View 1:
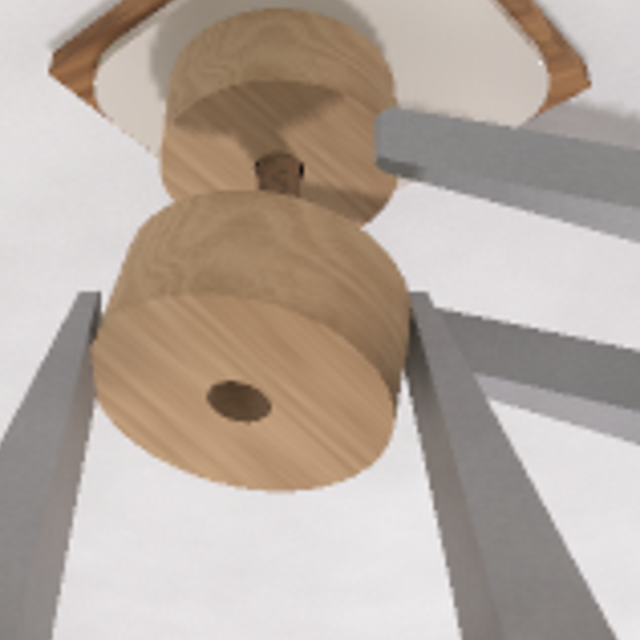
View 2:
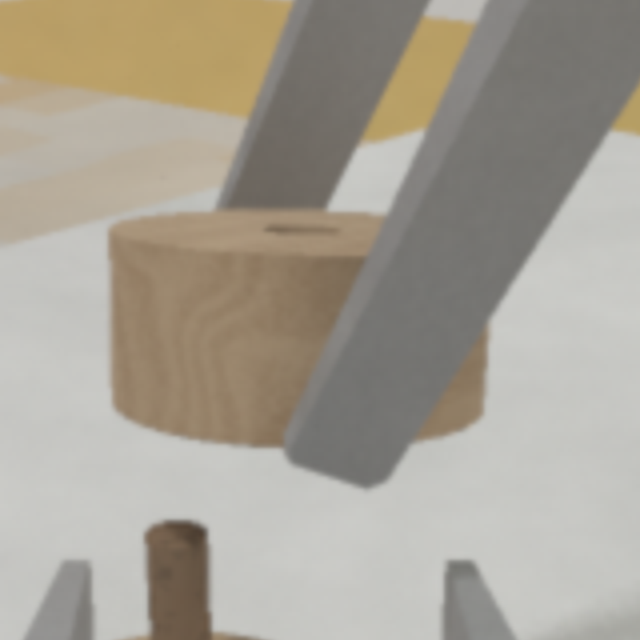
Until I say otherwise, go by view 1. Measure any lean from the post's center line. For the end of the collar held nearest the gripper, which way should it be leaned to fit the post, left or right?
right

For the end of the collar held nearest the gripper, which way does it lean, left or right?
left

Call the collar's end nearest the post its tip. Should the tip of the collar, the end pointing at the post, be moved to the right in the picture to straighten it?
No

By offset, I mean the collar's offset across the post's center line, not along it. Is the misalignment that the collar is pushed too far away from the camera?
No

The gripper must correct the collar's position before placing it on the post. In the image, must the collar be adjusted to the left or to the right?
To the right

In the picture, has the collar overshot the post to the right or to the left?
It has overshot to the left.

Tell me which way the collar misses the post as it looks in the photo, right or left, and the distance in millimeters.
Left, 0.9 millimeters

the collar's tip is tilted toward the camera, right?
no
